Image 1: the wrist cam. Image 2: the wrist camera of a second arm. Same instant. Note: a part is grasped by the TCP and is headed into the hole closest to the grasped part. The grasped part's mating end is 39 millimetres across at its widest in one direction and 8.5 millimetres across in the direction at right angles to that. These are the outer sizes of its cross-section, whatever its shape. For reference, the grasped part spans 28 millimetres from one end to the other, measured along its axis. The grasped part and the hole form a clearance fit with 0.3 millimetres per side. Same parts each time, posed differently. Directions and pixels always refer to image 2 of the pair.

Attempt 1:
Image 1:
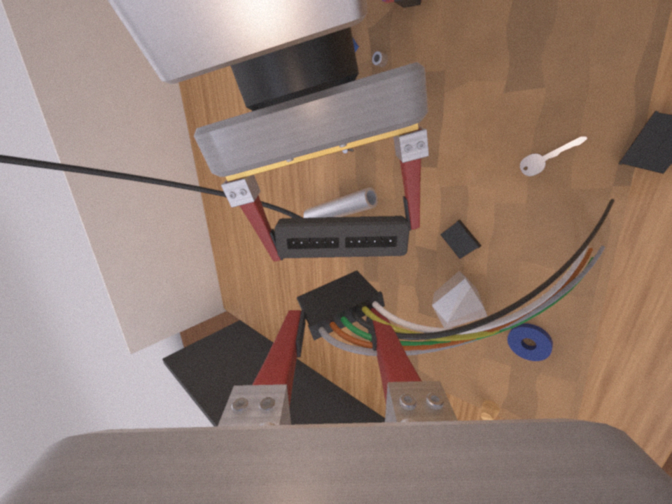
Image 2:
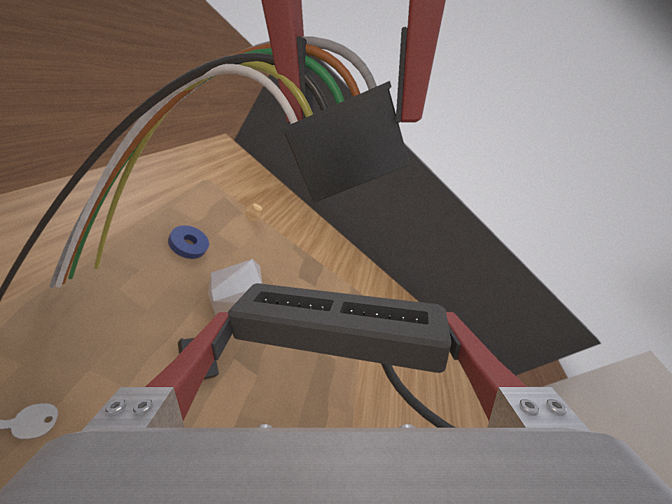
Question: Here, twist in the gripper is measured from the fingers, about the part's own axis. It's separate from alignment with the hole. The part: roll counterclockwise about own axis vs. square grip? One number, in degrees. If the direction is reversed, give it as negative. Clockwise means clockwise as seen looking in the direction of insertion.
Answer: 14.1
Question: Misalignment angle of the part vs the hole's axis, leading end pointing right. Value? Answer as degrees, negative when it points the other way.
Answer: 20.4
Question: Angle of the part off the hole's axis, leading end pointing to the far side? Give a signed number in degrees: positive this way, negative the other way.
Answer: -1.8
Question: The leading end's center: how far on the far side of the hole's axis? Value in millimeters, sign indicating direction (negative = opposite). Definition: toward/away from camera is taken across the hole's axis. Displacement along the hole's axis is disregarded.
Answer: 5.8
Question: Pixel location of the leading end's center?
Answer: (359, 182)
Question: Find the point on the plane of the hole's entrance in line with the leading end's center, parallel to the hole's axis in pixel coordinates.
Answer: (357, 303)

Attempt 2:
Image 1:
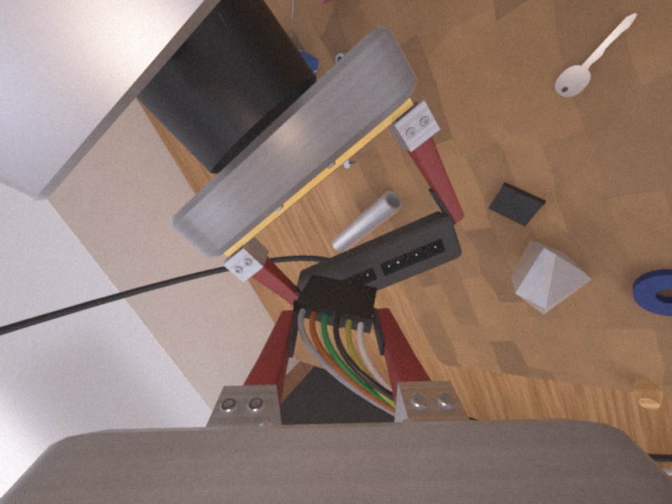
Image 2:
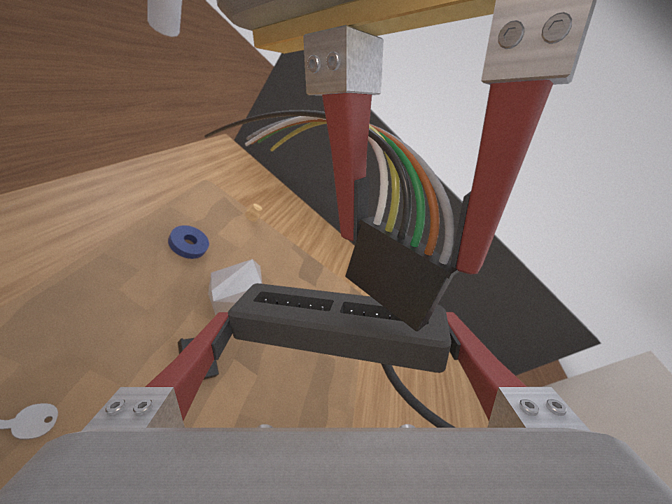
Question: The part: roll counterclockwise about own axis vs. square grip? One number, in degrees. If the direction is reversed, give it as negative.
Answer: -6.5
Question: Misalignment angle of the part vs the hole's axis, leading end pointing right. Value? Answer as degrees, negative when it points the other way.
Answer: -15.4
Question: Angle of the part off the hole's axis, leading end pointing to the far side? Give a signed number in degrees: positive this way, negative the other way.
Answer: 1.3
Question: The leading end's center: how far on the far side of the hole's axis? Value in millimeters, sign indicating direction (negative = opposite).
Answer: -5.9
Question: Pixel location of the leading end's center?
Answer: (383, 298)
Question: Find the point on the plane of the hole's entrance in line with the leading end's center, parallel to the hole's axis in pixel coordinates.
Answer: (381, 320)

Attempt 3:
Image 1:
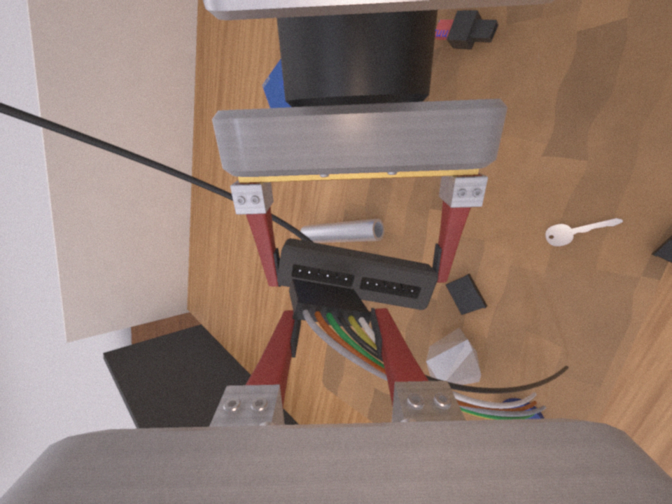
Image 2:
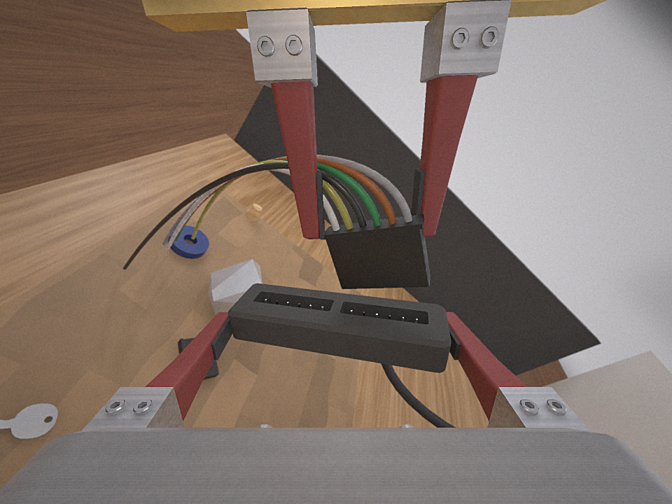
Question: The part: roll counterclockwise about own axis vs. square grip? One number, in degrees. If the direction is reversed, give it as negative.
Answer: -18.4
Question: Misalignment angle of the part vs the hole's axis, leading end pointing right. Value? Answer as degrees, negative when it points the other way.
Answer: 14.0
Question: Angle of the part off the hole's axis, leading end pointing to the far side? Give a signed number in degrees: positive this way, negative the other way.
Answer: 3.3
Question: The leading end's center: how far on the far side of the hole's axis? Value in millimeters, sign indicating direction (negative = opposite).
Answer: 2.3
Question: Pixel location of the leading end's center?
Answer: (384, 282)
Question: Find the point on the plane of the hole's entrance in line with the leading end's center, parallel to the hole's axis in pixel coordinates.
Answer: (382, 309)

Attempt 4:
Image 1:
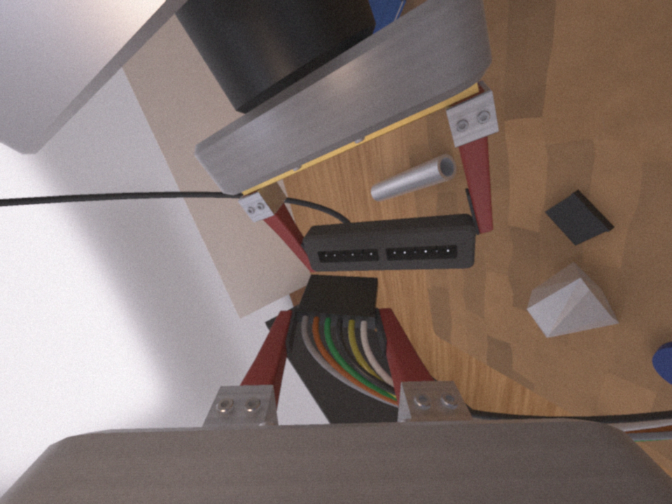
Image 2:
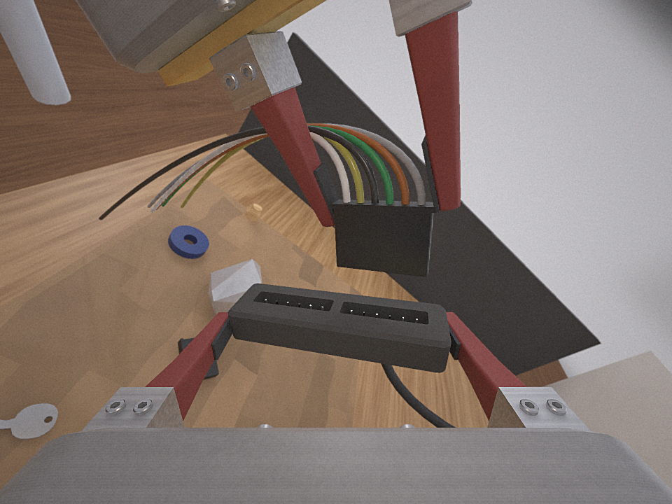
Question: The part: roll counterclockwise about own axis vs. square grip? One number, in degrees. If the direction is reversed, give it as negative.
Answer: 5.7
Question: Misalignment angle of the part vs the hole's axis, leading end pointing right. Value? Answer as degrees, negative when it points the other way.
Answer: 2.0
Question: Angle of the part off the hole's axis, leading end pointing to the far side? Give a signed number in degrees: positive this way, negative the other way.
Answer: -4.5
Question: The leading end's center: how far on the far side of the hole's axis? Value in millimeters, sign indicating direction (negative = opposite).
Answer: 2.8
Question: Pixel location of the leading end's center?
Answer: (381, 267)
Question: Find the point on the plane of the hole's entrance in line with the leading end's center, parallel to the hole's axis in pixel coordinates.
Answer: (379, 308)

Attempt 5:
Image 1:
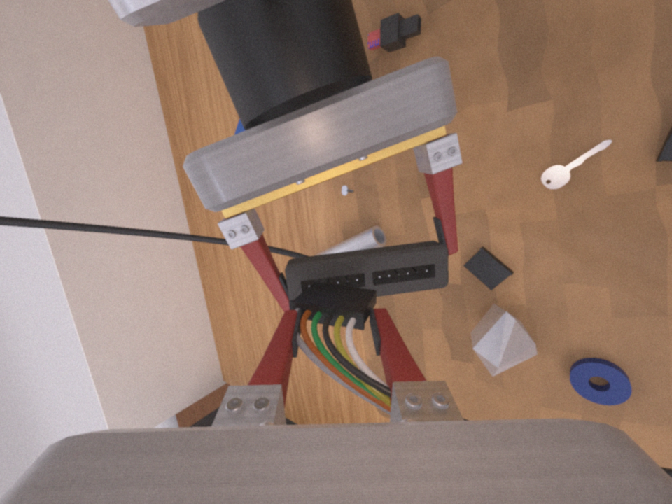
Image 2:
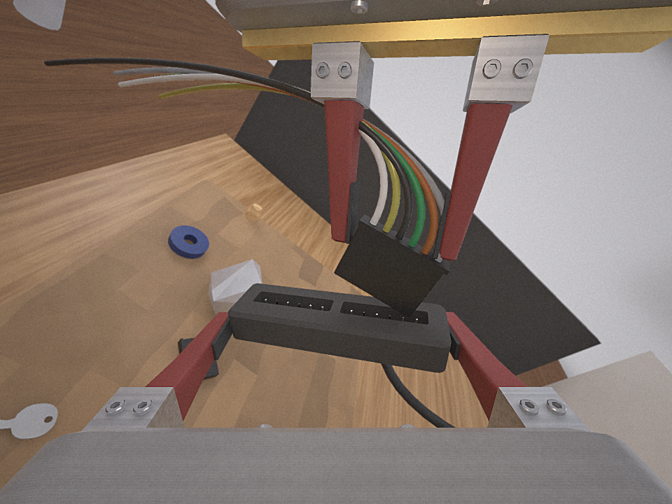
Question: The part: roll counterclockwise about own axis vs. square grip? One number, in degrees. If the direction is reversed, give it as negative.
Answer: 0.8
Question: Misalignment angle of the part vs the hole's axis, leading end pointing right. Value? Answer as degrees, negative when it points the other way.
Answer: -25.7
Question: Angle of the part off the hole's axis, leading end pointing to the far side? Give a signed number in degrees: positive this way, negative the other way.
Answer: 1.2
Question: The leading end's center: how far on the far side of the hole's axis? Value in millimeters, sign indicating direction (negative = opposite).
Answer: 3.0
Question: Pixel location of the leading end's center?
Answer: (372, 290)
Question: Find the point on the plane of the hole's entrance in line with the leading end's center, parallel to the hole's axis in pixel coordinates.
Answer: (371, 307)
